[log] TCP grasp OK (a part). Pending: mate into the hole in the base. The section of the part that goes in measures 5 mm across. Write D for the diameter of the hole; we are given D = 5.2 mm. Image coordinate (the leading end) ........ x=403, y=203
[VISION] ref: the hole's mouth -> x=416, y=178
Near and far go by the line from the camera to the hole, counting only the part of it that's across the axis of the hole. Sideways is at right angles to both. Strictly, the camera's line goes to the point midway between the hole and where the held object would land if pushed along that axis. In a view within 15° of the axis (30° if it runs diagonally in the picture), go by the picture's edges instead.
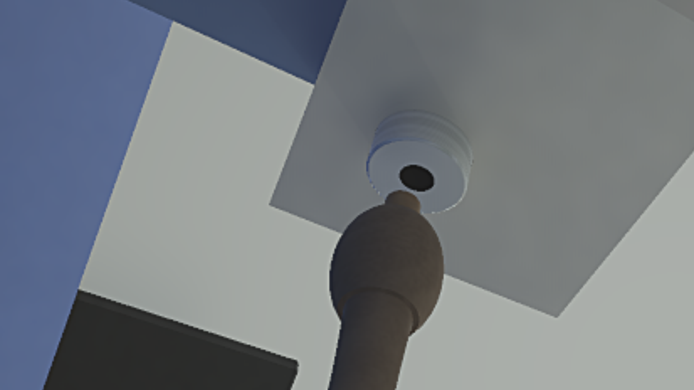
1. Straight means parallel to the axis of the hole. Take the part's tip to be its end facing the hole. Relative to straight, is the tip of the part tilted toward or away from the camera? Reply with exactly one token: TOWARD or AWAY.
AWAY
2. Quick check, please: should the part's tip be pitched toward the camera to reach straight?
Yes
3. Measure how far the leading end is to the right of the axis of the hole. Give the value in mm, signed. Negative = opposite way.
-1.0
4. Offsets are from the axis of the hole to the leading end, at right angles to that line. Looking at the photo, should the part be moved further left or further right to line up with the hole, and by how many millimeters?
Further right, 1.0 mm
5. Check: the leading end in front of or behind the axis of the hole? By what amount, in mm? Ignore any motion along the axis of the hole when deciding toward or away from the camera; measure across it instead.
in front, 1.1 mm
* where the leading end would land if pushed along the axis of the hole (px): x=411, y=171
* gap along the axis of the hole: 7.1 mm
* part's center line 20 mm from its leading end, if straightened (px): x=376, y=307
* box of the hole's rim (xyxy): [399, 164, 434, 191]
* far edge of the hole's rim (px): x=413, y=190
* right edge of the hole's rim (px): x=434, y=183
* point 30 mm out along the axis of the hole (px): x=378, y=331
